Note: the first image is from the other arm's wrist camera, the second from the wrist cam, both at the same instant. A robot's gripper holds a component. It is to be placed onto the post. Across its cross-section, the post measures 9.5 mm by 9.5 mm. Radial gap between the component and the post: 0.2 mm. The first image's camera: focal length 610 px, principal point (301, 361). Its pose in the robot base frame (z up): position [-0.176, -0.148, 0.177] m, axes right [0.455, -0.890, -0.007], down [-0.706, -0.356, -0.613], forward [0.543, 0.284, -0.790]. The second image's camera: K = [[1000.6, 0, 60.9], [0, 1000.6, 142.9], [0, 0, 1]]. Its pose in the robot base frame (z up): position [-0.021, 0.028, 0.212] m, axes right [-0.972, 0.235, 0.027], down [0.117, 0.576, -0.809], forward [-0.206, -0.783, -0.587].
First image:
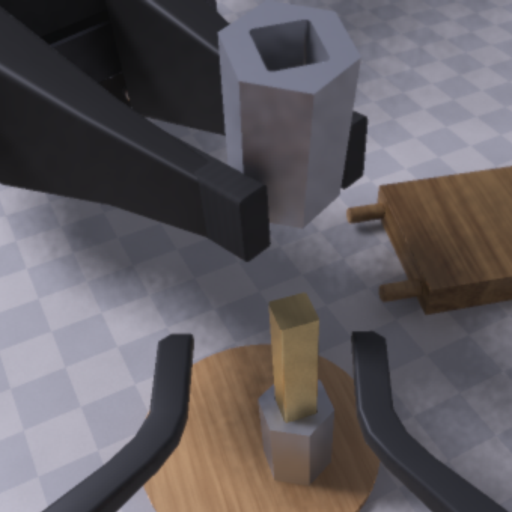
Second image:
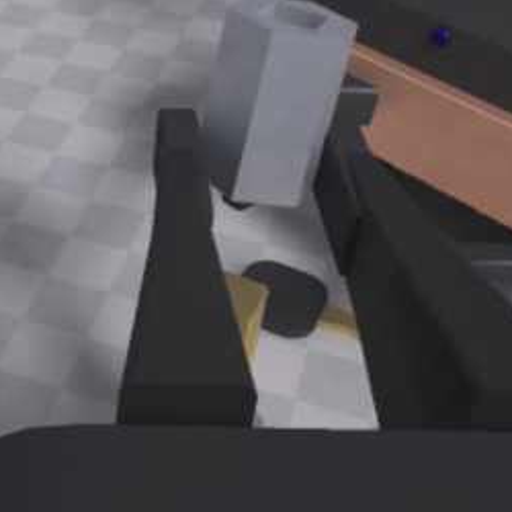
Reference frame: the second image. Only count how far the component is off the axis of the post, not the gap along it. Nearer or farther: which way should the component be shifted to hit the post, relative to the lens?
Farther
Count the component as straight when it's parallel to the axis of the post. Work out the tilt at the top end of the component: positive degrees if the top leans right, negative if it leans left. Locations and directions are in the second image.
+3.6°
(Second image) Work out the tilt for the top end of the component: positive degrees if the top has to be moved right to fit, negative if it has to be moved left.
-3.6°
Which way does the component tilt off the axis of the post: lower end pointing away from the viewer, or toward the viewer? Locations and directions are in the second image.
toward
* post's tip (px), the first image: (293, 310)
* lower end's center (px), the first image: (283, 186)
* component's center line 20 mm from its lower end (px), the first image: (287, 101)
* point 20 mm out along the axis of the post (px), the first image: (291, 244)
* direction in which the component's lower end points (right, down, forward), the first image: [-0.05, 0.44, 0.89]
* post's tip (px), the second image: (237, 292)
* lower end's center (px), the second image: (252, 178)
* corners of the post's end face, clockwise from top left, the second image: (224, 270), (269, 287), (252, 316), (206, 298)
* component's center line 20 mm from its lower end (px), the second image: (278, 73)
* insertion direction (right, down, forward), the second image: [-0.03, 0.81, 0.59]
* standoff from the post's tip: 31.3 mm
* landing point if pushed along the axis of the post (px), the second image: (229, 305)
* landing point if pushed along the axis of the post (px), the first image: (287, 298)
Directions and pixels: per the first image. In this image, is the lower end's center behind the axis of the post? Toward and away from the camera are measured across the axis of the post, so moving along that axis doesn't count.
yes
